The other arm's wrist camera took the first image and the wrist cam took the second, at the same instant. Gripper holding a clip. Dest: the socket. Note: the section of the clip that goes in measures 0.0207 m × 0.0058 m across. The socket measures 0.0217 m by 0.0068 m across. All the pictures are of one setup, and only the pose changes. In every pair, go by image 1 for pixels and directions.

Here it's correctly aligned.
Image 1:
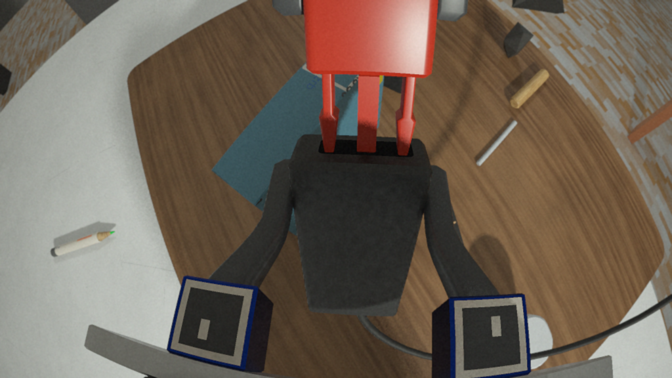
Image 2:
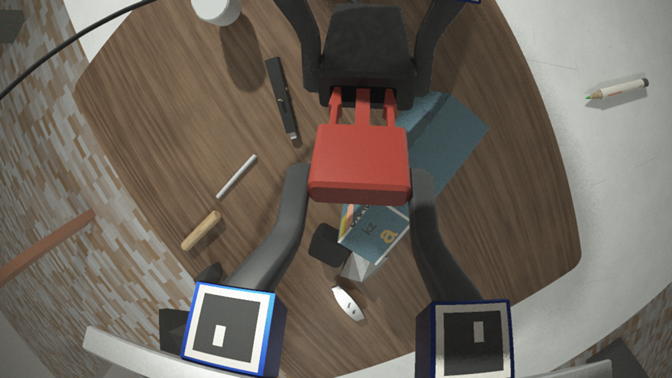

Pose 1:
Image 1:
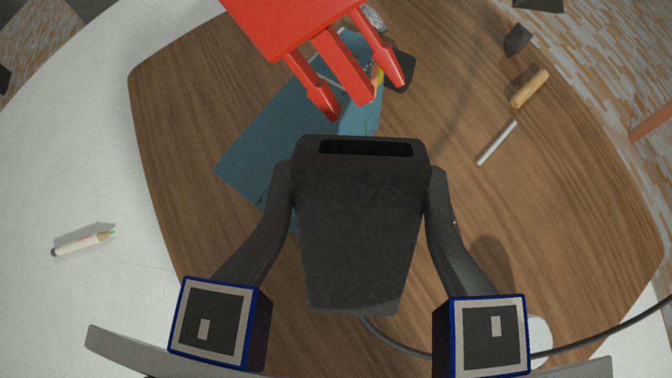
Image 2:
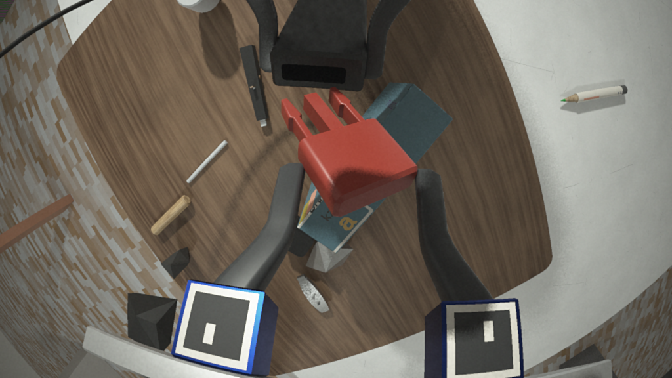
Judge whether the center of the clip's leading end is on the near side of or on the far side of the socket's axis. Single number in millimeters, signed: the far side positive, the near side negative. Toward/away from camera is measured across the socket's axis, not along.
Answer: +2.7

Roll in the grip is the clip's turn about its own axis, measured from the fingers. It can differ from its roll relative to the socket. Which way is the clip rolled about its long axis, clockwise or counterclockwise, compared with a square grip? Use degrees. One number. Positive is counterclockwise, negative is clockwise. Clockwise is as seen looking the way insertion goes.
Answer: -9.7

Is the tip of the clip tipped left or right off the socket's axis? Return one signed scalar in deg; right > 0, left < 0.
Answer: +33.7

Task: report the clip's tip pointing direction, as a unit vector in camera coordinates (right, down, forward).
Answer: [0.57, 0.68, 0.46]

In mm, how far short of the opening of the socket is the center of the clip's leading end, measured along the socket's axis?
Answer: 11.0 mm

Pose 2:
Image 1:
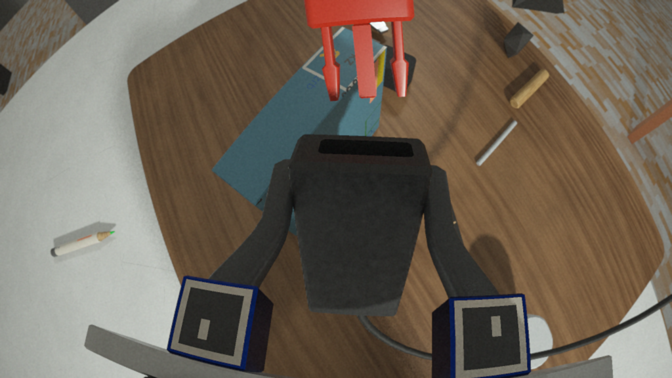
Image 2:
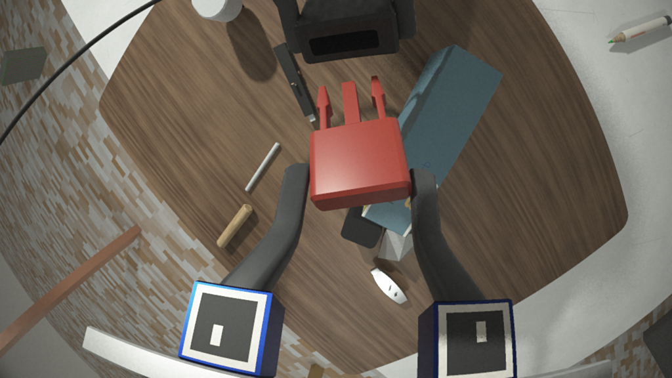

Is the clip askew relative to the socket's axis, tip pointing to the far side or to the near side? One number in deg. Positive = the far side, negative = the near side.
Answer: -5.6

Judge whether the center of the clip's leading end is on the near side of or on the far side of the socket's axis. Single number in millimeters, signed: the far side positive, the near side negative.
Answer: +11.7

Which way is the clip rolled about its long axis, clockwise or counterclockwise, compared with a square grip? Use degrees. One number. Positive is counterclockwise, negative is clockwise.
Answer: +10.8

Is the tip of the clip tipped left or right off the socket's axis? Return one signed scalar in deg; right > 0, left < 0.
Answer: +6.3

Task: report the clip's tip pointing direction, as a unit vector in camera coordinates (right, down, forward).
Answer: [0.12, 0.85, 0.51]

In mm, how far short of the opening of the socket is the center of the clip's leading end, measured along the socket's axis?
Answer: 8.4 mm

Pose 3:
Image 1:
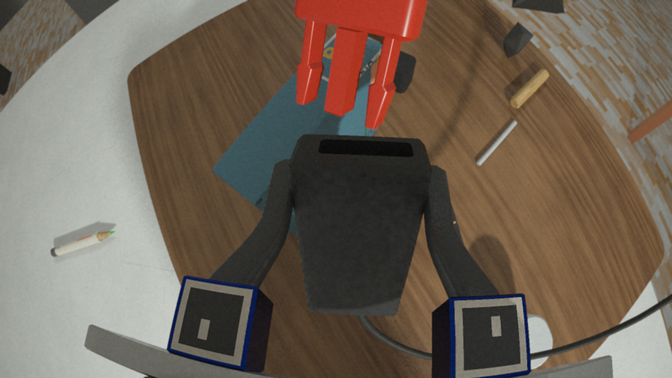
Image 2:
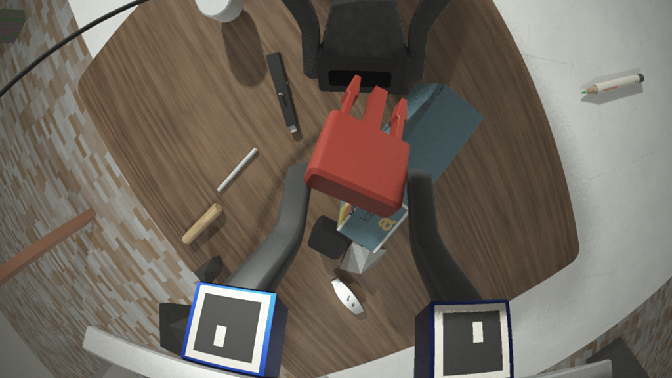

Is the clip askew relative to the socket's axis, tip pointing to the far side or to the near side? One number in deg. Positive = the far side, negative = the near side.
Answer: -2.3

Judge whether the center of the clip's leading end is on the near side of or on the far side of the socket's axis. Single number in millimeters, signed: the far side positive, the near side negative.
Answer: -0.7

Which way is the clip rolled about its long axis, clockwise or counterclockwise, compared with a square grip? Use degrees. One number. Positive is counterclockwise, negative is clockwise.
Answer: -23.3

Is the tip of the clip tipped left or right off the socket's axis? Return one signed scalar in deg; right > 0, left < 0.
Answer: -9.5

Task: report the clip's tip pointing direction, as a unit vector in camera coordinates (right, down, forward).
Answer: [-0.15, 0.80, 0.58]

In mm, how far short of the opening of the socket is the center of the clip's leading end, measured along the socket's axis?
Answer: 9.3 mm

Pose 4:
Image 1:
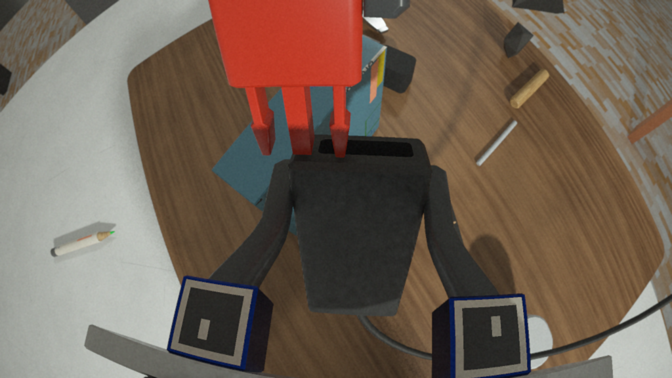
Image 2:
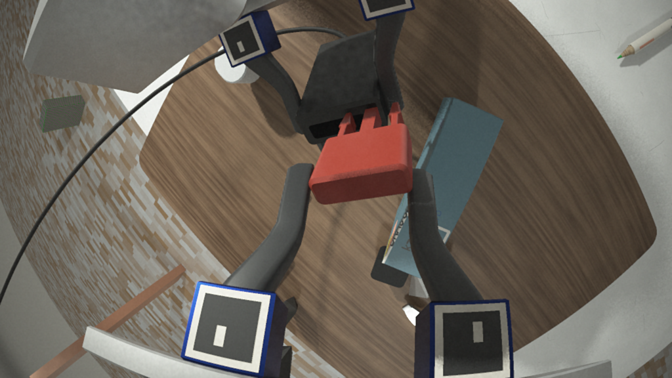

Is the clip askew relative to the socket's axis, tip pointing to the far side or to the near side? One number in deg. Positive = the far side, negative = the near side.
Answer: +12.7

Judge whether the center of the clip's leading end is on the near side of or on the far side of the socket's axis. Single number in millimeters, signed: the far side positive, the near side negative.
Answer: -1.1

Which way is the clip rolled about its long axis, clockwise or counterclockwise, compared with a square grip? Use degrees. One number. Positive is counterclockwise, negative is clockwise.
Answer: +19.2

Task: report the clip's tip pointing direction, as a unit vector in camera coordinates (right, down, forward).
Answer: [0.03, 0.64, 0.77]

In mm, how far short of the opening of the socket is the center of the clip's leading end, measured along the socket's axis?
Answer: 1.0 mm

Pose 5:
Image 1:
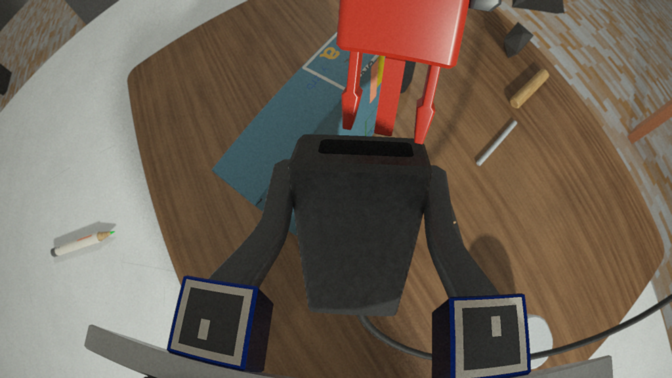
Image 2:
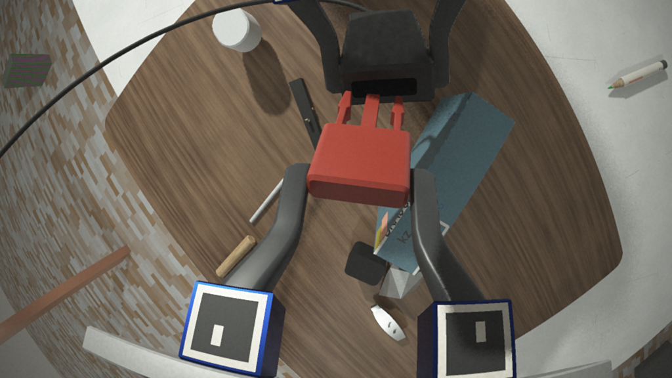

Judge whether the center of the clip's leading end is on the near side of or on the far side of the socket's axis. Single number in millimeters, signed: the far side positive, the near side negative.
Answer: +2.9

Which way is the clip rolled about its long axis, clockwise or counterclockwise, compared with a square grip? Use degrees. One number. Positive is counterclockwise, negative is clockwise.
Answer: 0.0

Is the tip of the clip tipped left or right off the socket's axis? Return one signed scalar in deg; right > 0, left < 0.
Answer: -5.2

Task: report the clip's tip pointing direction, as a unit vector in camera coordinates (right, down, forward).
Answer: [-0.07, 0.79, 0.61]

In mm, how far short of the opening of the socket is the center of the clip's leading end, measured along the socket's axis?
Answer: 3.2 mm
